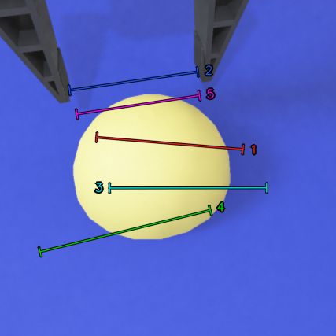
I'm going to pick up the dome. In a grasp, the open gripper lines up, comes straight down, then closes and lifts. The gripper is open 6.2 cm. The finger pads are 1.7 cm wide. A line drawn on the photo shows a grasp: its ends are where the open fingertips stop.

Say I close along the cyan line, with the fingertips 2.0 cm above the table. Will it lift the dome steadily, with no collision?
No
